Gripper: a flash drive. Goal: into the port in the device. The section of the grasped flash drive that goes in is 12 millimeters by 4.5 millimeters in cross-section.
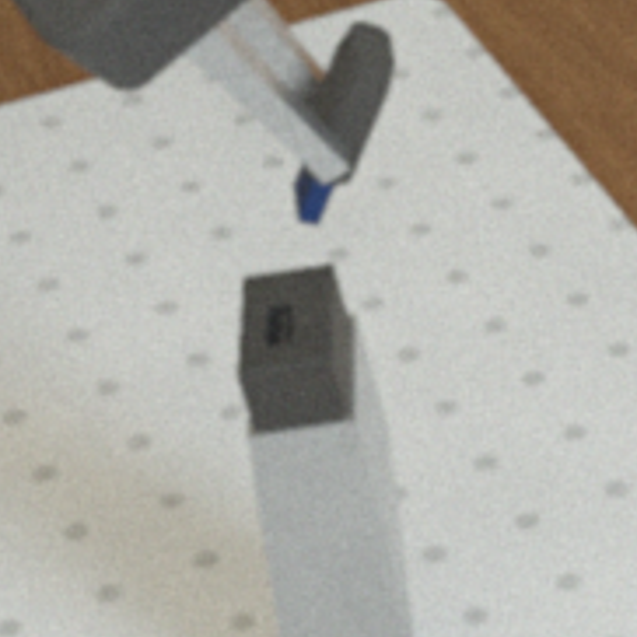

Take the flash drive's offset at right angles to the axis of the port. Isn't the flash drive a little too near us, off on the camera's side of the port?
Yes
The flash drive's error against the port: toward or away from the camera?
Toward
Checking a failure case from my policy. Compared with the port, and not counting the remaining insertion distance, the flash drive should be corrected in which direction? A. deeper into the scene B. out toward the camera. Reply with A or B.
A
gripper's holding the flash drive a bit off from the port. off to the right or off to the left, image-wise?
to the right
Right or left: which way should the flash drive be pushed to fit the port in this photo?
It should be pushed to the left.
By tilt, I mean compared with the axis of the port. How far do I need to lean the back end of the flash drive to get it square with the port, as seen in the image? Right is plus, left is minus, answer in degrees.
-31°
